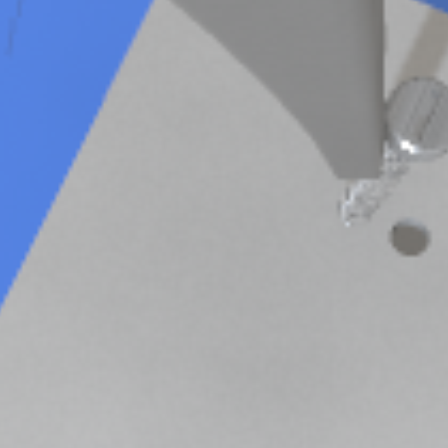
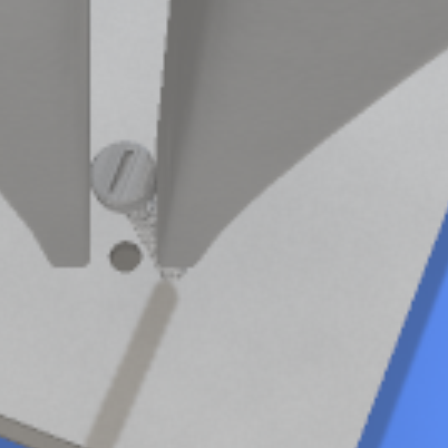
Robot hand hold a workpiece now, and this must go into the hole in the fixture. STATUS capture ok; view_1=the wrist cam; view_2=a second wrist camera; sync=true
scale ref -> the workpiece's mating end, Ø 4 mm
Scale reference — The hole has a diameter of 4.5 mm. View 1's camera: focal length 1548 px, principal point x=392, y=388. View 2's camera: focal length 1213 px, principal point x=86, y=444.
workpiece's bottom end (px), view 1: x=353, y=209
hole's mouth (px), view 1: x=409, y=237
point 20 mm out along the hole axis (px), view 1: x=424, y=183
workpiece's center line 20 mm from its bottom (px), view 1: x=394, y=156
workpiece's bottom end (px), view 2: x=172, y=268
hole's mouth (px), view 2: x=125, y=256
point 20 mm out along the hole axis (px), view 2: x=117, y=201
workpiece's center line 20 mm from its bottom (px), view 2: x=143, y=214
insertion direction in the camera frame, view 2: [0.08, 0.18, 0.98]
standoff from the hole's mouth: 1.8 mm
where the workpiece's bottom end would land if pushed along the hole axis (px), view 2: x=173, y=272
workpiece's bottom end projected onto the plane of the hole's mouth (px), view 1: x=353, y=214
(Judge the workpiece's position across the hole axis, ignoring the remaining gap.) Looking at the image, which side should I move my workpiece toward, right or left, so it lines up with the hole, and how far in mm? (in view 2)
Left, 6.3 mm
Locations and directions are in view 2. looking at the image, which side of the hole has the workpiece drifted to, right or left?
right
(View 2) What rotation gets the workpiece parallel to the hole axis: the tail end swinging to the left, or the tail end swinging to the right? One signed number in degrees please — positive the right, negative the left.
9.5
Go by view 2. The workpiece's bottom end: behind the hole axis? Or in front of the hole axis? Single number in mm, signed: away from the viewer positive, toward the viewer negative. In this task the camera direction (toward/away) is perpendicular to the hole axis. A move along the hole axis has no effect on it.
-3.0
